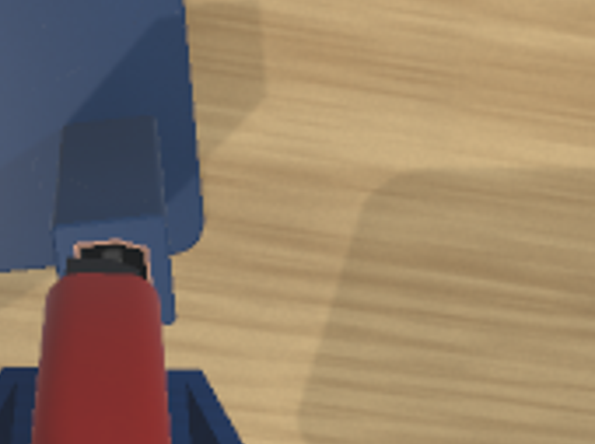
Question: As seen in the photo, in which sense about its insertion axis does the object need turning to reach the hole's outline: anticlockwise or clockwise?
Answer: anticlockwise

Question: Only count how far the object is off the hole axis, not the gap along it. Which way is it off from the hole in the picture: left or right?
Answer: Left

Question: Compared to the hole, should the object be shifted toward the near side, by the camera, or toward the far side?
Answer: Toward the far side, 11.6 mm.

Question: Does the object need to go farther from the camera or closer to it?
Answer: Farther from the camera, by 11.6 mm.
